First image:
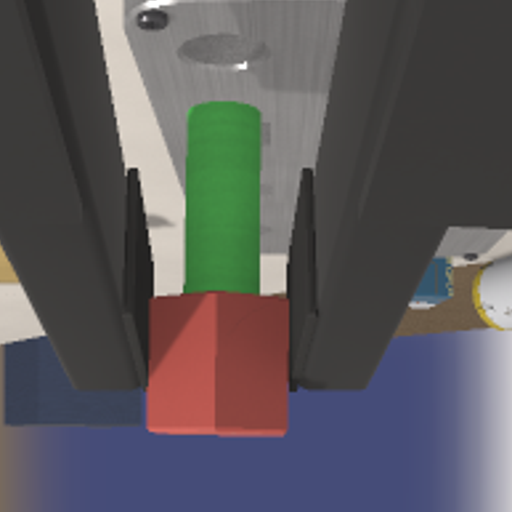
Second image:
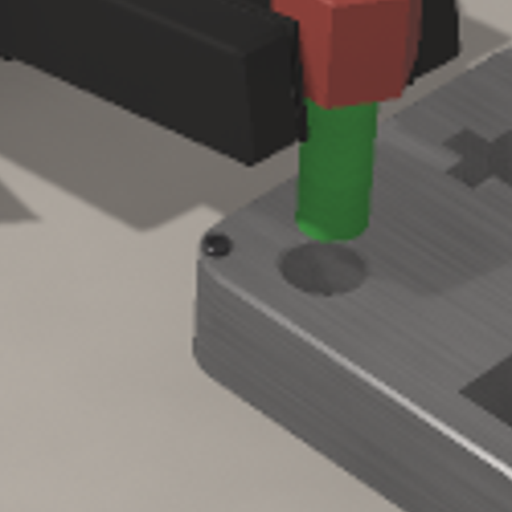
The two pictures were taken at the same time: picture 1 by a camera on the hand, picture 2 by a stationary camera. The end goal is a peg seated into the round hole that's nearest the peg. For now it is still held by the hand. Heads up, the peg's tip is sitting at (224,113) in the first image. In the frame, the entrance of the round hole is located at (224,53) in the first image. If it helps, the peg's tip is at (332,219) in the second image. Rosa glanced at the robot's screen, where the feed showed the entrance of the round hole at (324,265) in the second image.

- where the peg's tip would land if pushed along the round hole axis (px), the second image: (328,268)
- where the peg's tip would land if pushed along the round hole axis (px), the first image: (224,55)
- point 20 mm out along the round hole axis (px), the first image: (224,162)
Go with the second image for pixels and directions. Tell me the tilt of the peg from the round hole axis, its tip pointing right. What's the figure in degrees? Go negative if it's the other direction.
+0.6
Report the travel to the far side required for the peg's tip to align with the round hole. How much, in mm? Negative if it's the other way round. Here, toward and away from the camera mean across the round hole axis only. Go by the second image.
+0.7
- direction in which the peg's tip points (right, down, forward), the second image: [-0.03, 0.75, 0.66]
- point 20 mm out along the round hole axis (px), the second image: (331,174)
